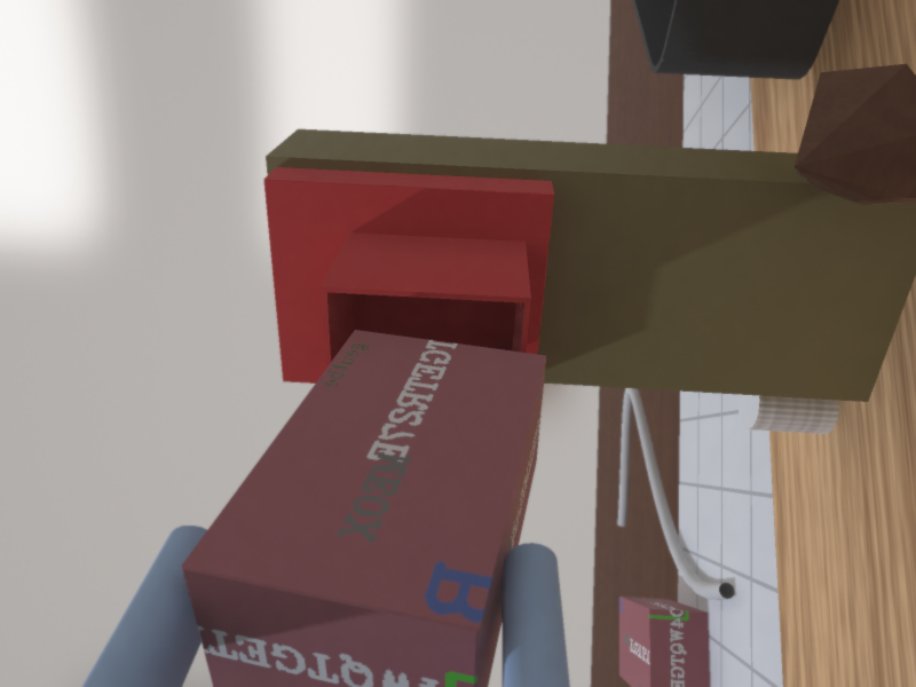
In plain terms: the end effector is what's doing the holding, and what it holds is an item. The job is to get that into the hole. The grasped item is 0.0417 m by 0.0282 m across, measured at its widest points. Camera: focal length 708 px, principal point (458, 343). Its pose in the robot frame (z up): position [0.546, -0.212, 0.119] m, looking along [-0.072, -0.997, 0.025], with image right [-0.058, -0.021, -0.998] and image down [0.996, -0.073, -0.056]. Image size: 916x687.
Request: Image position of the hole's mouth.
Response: (424, 356)
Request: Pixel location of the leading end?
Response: (448, 396)
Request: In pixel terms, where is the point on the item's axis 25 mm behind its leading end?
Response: (416, 468)
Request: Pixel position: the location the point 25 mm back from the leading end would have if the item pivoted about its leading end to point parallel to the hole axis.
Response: (439, 467)
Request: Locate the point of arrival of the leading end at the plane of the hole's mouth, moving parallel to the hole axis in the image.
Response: (449, 383)
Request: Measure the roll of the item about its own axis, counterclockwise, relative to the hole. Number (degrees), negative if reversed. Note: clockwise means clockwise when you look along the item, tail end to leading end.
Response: 1
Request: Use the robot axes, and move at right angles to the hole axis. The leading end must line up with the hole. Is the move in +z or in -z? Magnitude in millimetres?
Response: 6 mm +z
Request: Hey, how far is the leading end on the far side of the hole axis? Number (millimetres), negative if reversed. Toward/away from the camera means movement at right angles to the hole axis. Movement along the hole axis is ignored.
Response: 6
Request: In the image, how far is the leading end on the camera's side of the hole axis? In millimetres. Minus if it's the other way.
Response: -6
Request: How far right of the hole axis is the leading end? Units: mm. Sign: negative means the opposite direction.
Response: 6
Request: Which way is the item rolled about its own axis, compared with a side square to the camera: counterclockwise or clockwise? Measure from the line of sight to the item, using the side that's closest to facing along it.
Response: Counterclockwise
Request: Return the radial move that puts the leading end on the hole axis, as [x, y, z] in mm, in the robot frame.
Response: [-5.6, 3.6, 5.8]
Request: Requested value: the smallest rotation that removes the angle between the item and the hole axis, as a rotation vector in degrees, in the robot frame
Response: [-9, 6, 2]
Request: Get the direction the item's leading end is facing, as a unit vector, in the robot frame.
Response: [-0.57, -0.80, -0.18]
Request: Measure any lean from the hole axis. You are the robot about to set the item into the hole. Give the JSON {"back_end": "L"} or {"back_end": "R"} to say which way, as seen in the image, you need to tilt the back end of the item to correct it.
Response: {"back_end": "R"}
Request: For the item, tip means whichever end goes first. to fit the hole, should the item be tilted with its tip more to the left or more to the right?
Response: left
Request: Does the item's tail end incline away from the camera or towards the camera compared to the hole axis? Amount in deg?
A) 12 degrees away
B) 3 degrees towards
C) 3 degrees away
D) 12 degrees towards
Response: C
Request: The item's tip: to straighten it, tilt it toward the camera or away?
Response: Away, by 3°.
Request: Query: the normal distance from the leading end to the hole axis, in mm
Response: 9
